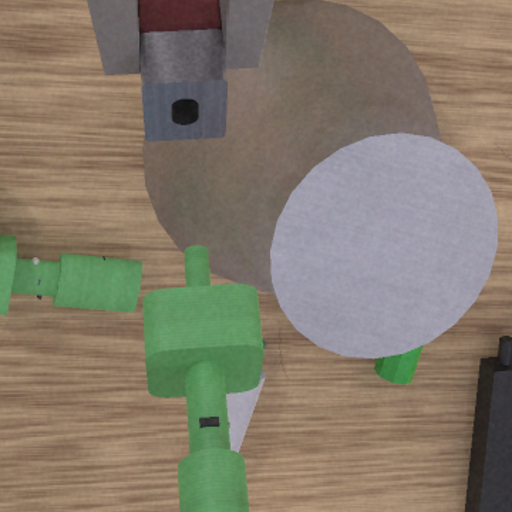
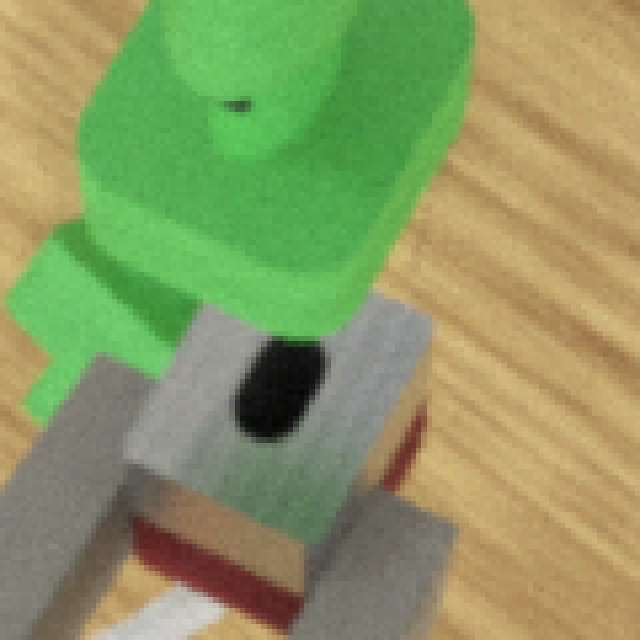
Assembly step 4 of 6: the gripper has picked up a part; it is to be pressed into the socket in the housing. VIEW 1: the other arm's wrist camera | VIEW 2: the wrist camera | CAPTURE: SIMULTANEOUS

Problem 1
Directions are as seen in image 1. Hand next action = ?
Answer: It's lined up and straight, so guide it straight in.
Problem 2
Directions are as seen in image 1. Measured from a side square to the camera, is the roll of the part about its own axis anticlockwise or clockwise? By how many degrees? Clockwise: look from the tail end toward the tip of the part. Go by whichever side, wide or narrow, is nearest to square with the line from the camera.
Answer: clockwise, 2°
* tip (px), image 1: (195, 255)
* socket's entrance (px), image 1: (185, 112)
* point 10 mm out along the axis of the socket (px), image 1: (188, 159)
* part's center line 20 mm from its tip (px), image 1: (204, 373)
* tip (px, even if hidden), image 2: (278, 220)
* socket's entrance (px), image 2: (280, 386)
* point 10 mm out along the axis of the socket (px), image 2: (280, 331)
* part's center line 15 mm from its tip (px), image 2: (277, 117)
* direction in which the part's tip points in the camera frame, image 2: [-0.07, 0.41, 0.91]
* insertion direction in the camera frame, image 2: [-0.07, 0.41, 0.91]
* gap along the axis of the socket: 28.4 mm
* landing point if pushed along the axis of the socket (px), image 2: (278, 387)
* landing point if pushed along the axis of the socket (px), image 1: (185, 111)
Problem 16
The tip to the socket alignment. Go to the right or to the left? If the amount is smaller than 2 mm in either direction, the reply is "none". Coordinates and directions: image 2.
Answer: none
